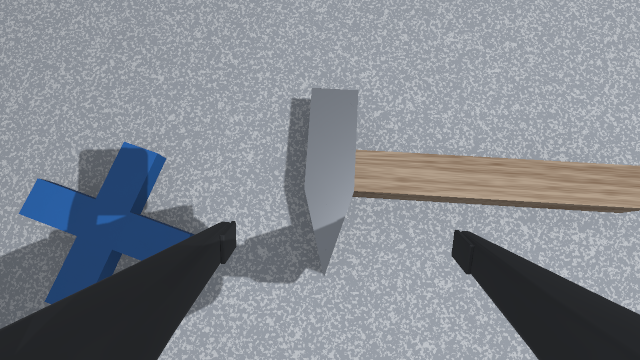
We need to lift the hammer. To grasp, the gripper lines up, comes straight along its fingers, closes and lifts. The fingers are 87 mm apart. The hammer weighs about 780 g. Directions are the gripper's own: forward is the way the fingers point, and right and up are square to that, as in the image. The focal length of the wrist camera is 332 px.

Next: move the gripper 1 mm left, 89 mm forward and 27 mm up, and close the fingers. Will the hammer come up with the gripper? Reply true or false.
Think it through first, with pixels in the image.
Open fingertips: (270, 142) and (405, 146)
Their height above the table: 28 mm
Way in: clear.
The fingers overlap it by 6 mm from their tips.
Width at the pads: 30 mm
Once gripped, the pads press on it head-on.
Weight: about 780 g
Center of mass: (346, 167)
The pads can hold that.
Answer: true

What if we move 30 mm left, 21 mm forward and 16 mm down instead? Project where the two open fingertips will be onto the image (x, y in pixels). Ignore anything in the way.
(188, 246) and (369, 254)

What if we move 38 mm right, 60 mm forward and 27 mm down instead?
(328, 241) and (475, 247)

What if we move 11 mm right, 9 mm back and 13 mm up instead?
(257, 211) and (495, 220)
